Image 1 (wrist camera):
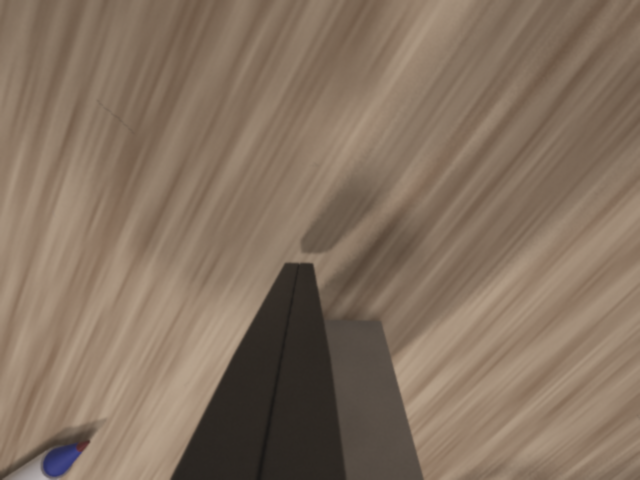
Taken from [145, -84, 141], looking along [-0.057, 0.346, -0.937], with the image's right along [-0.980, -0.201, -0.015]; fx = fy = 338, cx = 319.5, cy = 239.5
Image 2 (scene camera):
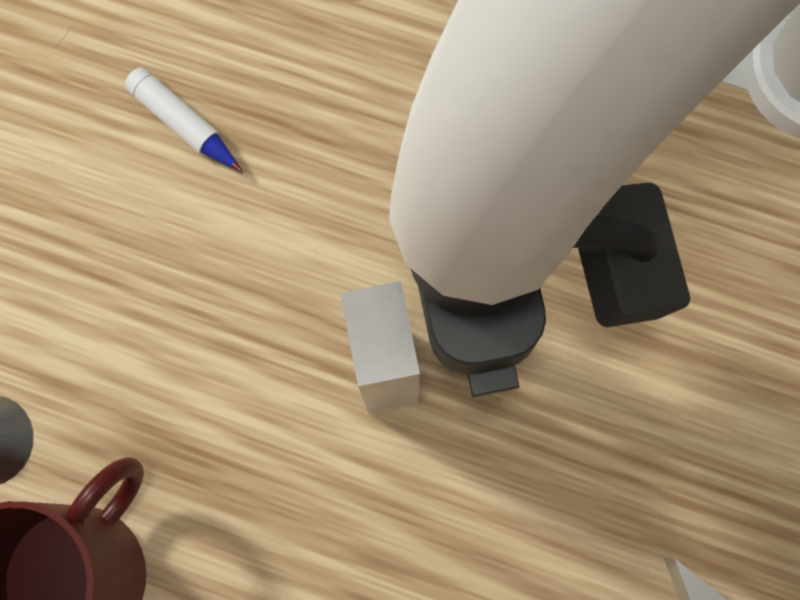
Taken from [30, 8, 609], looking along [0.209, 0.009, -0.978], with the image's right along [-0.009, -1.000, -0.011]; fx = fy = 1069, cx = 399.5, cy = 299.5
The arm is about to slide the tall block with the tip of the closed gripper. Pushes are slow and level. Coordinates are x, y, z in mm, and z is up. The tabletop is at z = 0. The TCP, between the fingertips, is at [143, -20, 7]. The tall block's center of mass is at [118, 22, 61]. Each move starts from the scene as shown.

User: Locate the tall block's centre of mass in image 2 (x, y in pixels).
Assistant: [383, 353]

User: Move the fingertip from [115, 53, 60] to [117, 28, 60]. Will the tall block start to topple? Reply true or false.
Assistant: true

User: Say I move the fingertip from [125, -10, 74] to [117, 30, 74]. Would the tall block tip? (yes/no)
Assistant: yes
